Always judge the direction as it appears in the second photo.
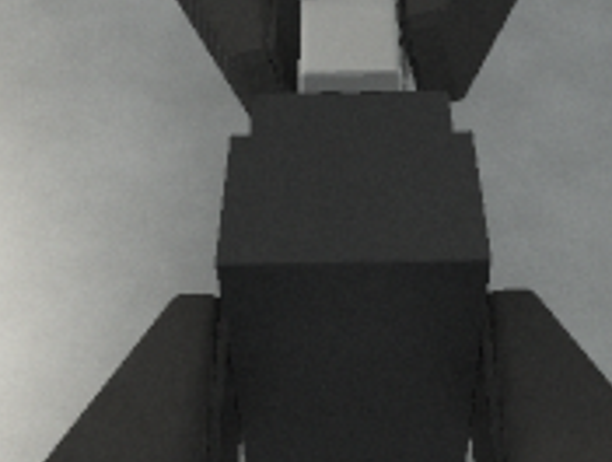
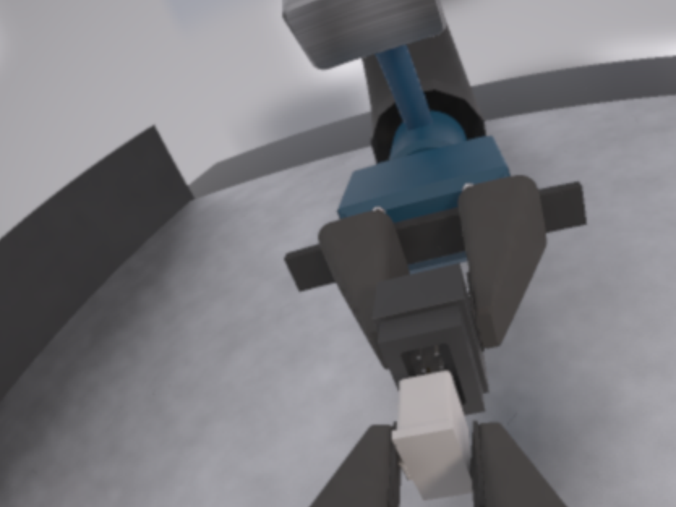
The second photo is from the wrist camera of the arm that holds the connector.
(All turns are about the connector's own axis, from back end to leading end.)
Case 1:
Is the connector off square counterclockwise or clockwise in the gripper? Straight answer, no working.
Counterclockwise

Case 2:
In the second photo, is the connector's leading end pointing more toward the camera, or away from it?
Away
